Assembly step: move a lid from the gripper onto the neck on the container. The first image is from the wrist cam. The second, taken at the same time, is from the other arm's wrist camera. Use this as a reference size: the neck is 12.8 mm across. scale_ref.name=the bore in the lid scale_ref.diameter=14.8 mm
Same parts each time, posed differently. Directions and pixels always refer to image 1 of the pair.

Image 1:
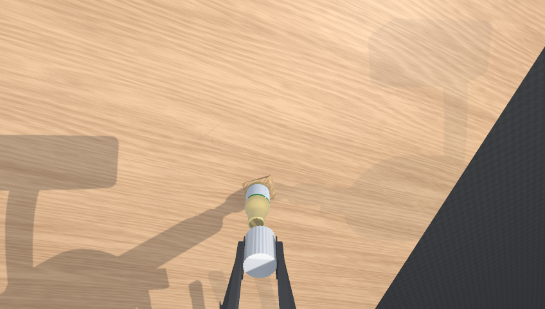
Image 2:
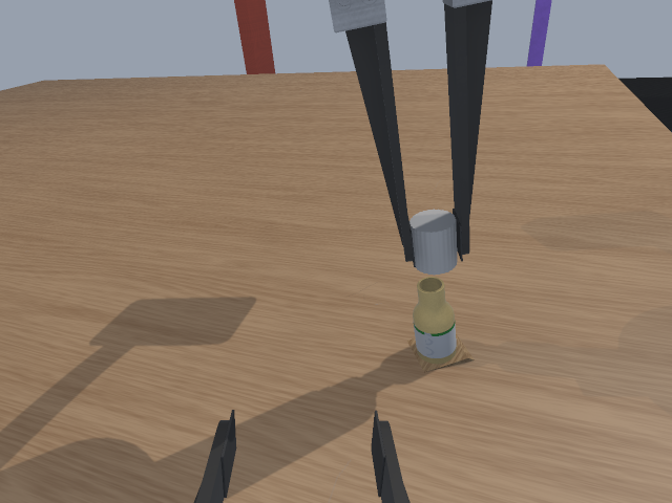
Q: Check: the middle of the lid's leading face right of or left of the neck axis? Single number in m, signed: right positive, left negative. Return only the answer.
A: +0.0030
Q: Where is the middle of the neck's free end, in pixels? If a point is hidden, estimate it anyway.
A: [256, 224]
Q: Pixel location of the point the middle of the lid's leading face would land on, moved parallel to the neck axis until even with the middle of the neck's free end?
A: [260, 224]

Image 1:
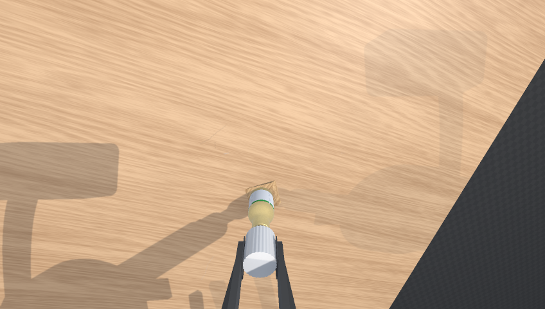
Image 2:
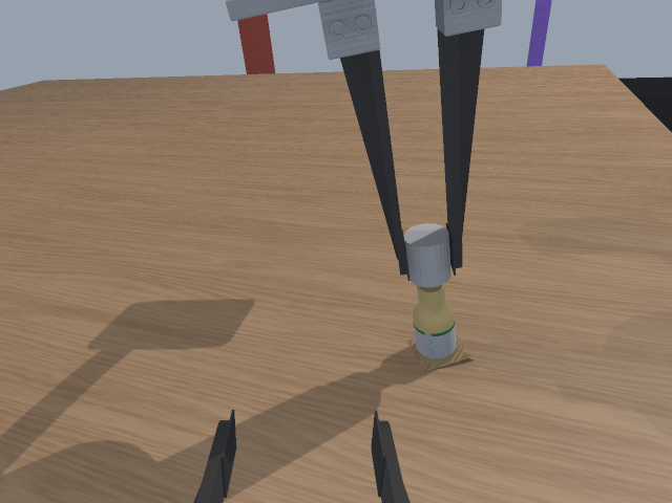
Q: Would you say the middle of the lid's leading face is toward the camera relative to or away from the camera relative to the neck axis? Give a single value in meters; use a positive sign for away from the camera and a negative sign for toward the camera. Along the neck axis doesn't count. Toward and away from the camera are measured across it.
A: -0.0001
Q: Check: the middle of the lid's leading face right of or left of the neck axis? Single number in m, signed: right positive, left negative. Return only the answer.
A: 0.0000
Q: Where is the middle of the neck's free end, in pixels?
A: [260, 231]
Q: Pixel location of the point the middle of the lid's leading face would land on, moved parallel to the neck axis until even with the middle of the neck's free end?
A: [260, 231]

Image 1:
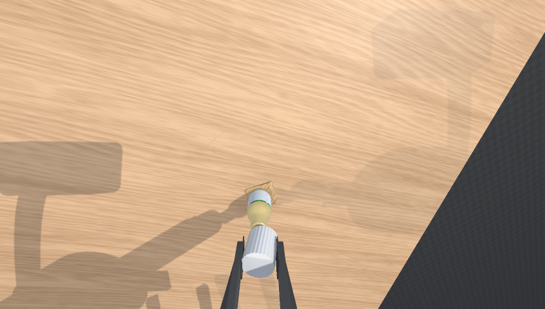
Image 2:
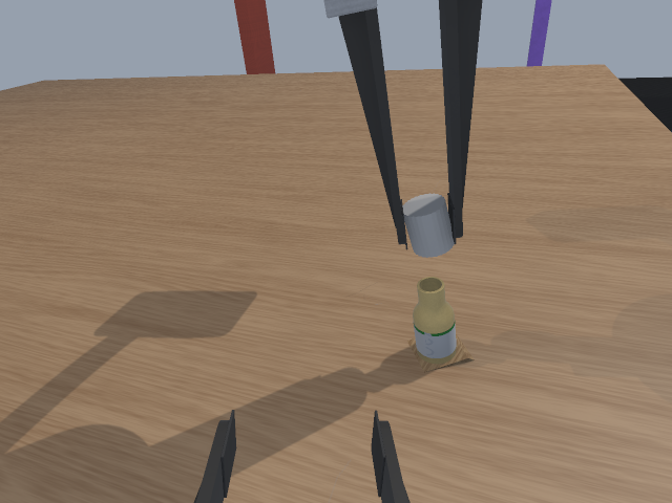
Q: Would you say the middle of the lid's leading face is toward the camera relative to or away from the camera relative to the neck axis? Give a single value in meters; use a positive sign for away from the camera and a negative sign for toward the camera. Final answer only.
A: -0.0084
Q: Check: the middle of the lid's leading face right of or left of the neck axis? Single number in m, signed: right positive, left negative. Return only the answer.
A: +0.0034
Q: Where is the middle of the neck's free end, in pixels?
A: [258, 229]
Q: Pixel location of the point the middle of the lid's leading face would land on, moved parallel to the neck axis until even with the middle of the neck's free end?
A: [263, 220]
